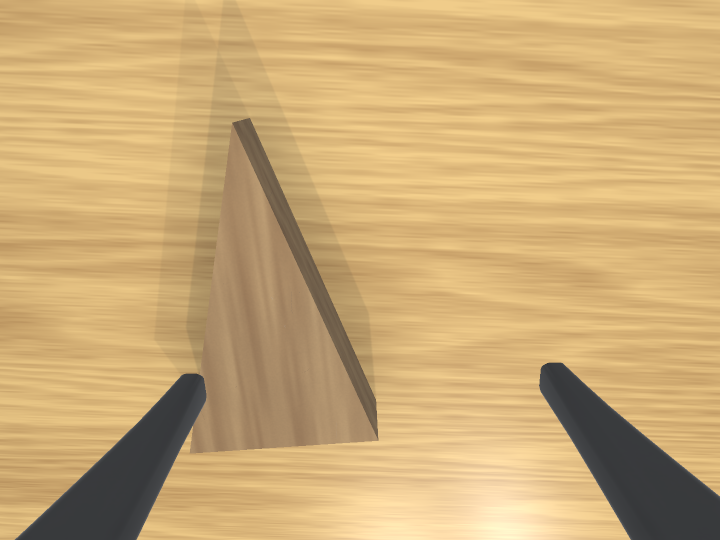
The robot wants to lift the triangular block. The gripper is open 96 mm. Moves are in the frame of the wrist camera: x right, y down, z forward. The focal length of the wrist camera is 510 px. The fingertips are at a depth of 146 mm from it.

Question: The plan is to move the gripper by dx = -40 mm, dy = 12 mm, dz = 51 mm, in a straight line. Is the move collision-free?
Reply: Yes.

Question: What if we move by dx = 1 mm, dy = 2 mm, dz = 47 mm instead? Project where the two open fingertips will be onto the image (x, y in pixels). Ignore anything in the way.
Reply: [244, 364] and [497, 356]

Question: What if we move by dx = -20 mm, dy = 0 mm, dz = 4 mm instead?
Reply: [143, 383] and [468, 373]

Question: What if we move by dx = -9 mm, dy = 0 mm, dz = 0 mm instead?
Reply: [174, 387] and [508, 377]

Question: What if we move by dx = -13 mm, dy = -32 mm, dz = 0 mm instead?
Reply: [161, 277] and [495, 266]

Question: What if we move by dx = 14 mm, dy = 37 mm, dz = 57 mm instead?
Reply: [283, 446] and [524, 439]

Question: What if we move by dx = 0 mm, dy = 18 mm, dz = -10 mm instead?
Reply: [193, 465] and [553, 454]
